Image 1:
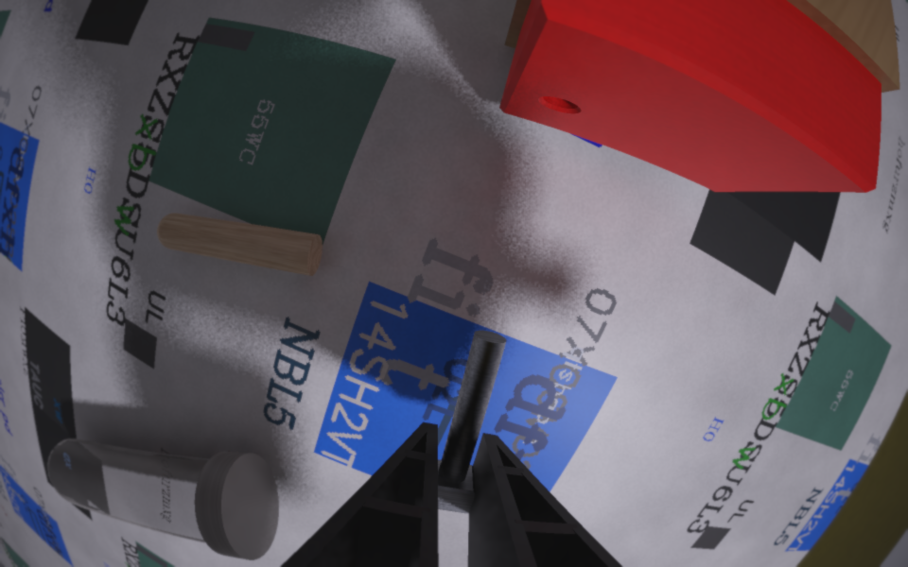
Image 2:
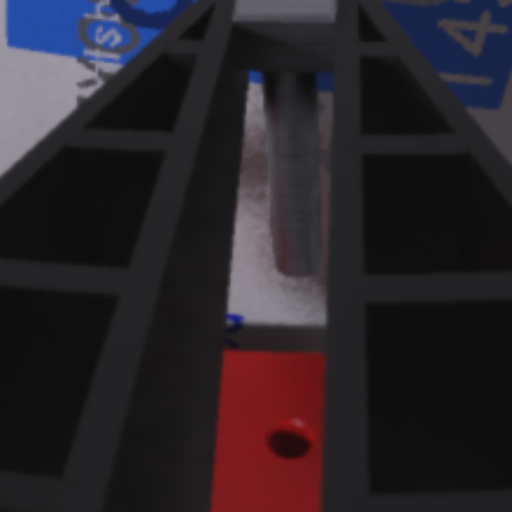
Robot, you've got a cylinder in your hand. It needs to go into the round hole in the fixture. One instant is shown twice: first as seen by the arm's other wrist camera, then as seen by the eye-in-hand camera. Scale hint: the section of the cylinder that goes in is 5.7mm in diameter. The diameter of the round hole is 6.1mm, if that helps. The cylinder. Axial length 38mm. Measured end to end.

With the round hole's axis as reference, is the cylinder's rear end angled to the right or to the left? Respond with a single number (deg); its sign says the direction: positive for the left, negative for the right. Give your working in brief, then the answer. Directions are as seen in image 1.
Tip at (490, 336)
30 mm back along its center line: (453, 470)
If it were straight, that would be at (446, 472)
The difference has a component of 5.5 px to the right
At about 4.96 px/mm, that's 5.5 / 4.96 = 1.1 mm
Its rear end leans asin(1.1 / 30) = 2° that way, so its tip points to the left
Answer: -2
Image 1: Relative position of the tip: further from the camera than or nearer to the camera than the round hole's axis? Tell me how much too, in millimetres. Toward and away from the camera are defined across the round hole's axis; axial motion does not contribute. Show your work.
Image 1: tip at (490, 336), round hole at (559, 105)
Image 2: tip at (297, 260), round hole at (290, 439)
Let g be the gap along the axis, d the offset away from image 1's camera, and s the offset to the right in image 1
s ≈ -0.7 mm
In image 1 it looks 39.5 mm out along the axis: 0.95 g + 0.31 d = 39.5
In image 2 it looks 21.4 mm out along the axis: 0.52 g + 0.85 d - 0.13 s = 21.4
Solving: g = 41.7 mm, d = -0.5 mm
Answer: 0.5 mm nearer
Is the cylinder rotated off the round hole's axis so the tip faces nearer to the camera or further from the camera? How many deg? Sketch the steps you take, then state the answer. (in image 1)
Tip at (490, 336)
30 mm back along its center line: (453, 470)
If it were straight, that would be at (446, 472)
The difference has a component of 2.9 px further from the camera
At about 2.83 px/mm, that's 2.9 / 2.83 = 1.0 mm
Its rear end leans asin(1.0 / 30) = 2° that way, so its tip points nearer to the camera
Answer: 2° nearer
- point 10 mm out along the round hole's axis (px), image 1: (545, 159)
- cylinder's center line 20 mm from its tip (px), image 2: (291, 131)
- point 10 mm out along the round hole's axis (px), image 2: (290, 403)
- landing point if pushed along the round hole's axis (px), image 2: (295, 440)
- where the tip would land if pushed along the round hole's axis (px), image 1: (555, 103)
